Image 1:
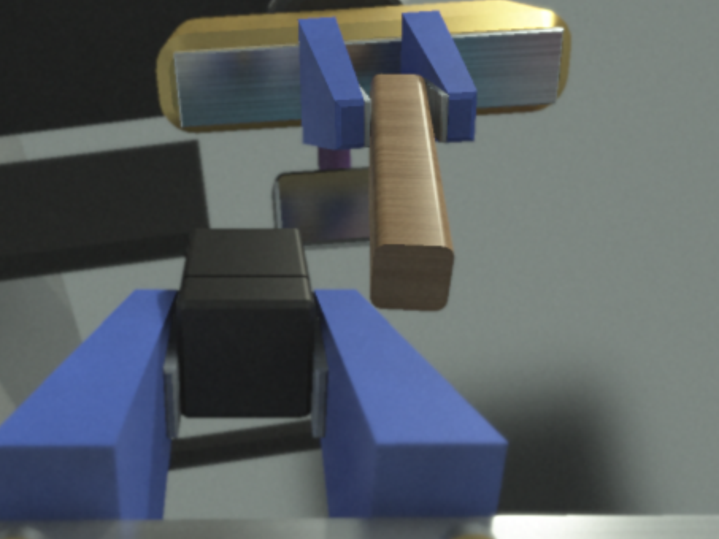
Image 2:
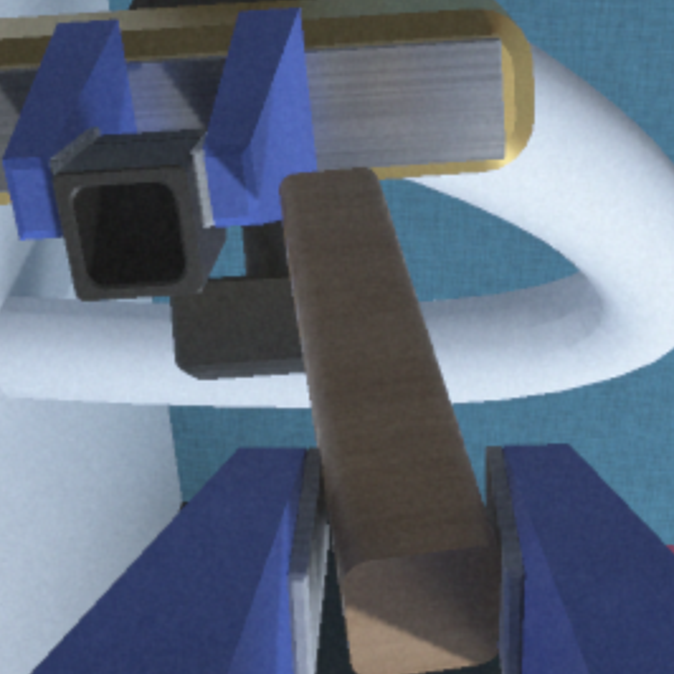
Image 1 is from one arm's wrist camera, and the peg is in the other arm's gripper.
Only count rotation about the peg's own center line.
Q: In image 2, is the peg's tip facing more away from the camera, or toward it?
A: Away
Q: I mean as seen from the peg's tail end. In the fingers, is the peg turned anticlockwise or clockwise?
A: Anticlockwise
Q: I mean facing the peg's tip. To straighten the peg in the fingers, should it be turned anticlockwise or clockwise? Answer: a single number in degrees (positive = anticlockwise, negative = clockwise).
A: 2
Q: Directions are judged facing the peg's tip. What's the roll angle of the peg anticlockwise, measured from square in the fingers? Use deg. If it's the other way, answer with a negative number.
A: -2
